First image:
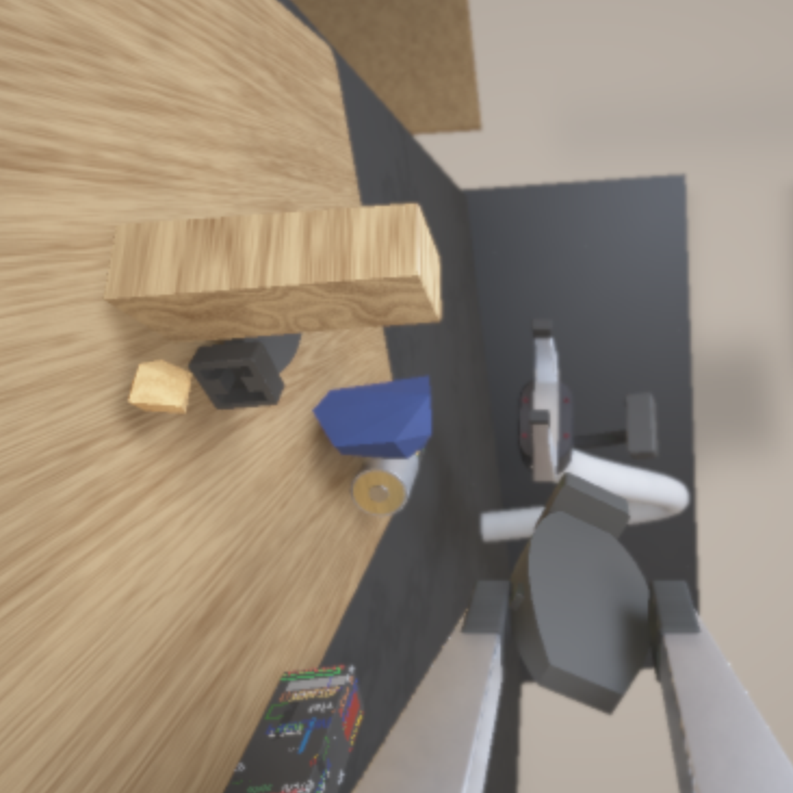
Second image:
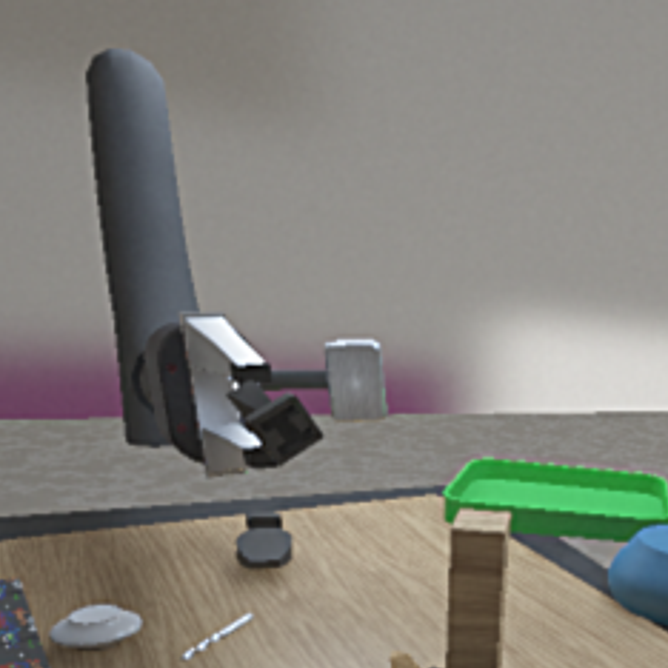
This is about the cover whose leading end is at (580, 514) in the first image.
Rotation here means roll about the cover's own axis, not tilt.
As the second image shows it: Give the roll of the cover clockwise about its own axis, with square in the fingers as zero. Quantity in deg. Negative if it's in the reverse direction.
-27

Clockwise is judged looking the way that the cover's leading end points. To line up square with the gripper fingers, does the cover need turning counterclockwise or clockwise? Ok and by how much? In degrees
Counterclockwise, 27°
